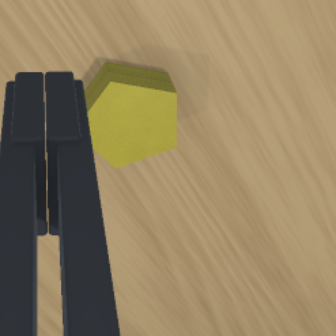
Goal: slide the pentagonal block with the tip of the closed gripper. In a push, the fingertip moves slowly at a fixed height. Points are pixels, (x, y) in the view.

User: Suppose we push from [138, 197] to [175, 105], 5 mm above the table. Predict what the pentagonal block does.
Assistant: It slides, and turns counterclockwise by about 45° (seen from above).
